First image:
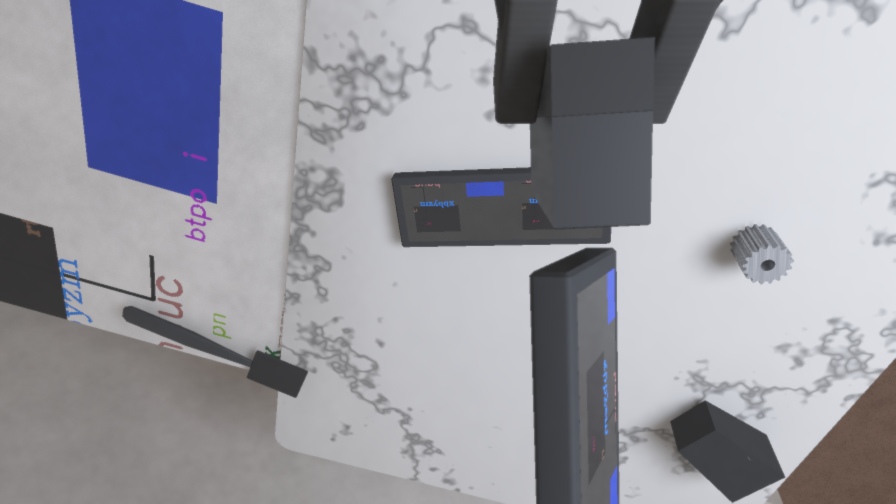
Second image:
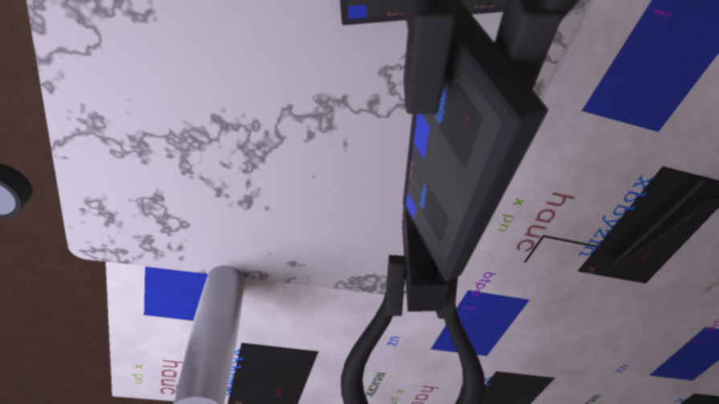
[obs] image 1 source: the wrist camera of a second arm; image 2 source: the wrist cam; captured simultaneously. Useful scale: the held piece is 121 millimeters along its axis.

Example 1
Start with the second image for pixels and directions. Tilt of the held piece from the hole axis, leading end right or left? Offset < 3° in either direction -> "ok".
ok
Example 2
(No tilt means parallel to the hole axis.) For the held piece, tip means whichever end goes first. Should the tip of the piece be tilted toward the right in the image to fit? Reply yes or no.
yes
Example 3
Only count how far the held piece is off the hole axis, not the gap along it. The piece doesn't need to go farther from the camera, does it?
Yes, it does.
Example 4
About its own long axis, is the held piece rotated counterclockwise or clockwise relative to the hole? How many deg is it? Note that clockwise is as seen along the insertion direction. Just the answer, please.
counterclockwise, 24°
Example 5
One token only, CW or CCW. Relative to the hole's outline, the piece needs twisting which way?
CW
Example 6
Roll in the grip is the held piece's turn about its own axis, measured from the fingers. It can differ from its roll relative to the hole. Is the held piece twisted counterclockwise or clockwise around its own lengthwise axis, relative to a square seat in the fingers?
counterclockwise
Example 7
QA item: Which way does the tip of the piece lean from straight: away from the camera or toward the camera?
The tip leans 7° away from the camera.
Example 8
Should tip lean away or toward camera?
toward
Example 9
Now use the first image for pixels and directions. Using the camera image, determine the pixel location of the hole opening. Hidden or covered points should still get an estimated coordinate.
(579, 206)
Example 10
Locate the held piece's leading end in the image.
(578, 257)
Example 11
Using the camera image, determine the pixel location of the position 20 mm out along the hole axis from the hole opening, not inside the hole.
(579, 286)
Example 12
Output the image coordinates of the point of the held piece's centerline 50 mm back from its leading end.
(582, 462)
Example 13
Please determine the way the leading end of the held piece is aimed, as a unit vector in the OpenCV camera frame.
[-0.05, -0.99, -0.11]
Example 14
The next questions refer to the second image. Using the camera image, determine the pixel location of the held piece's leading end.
(430, 237)
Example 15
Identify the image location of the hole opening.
(425, 235)
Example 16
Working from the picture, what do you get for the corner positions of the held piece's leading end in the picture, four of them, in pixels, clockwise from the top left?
(404, 203), (416, 198), (459, 274), (446, 280)
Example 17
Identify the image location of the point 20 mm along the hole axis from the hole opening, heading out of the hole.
(428, 215)
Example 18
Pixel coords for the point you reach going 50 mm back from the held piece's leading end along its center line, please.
(444, 187)
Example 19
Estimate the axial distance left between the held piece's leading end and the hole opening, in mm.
11.0 mm
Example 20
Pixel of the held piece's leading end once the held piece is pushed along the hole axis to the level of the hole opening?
(428, 248)
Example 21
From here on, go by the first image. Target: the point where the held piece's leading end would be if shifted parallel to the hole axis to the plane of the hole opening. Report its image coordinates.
(578, 211)
